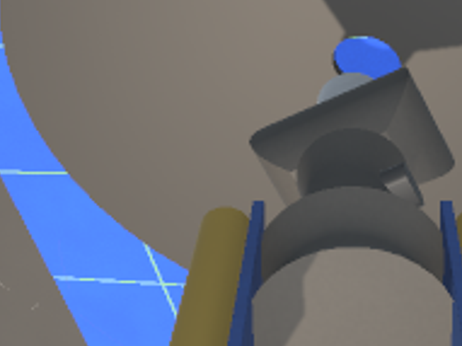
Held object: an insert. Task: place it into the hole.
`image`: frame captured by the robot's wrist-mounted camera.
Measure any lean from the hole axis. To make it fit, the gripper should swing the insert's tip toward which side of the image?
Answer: Right

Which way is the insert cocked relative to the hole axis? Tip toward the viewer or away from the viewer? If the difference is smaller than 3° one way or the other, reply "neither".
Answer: away

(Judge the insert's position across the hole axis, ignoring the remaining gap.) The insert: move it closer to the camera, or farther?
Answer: Closer

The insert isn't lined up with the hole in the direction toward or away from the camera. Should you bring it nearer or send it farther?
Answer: Nearer

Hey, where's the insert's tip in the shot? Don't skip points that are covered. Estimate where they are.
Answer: (352,102)

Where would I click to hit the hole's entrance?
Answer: (366,64)

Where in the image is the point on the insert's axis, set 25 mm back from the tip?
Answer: (352,179)

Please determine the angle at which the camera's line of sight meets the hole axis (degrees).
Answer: 42

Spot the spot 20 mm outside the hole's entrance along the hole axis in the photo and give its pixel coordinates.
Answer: (344,136)

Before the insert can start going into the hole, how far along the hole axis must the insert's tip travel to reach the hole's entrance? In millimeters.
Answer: 8.7 mm

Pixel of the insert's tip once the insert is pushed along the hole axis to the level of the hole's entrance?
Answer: (361,72)

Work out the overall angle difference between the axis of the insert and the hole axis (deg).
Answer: 18
